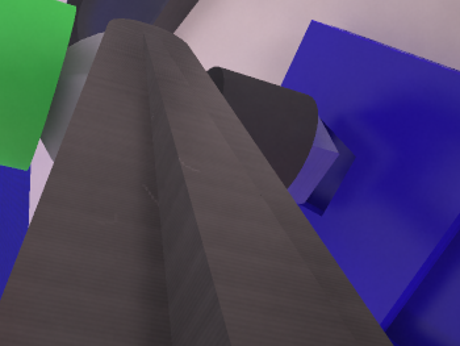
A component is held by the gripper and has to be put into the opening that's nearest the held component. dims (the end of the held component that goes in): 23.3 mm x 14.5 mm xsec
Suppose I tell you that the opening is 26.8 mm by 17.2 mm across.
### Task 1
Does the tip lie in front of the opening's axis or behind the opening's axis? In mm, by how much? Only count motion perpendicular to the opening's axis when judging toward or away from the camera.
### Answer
In front, 3.4 mm
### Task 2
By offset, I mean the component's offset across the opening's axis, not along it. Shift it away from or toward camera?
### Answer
Away
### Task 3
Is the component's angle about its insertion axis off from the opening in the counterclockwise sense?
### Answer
No.
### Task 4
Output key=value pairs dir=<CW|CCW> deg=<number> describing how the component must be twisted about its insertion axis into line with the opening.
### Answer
dir=CCW deg=6
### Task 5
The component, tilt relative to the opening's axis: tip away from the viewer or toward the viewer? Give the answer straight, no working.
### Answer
Toward
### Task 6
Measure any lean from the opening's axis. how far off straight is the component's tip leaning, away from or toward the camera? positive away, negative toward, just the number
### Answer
-11°
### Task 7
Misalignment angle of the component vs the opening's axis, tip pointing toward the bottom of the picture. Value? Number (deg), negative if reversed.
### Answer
+9
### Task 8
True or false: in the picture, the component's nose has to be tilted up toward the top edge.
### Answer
True
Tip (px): (306, 160)
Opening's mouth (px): (311, 166)
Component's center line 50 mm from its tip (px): (119, 110)
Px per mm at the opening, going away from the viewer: 3.3
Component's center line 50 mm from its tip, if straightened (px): (130, 148)
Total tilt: 14°
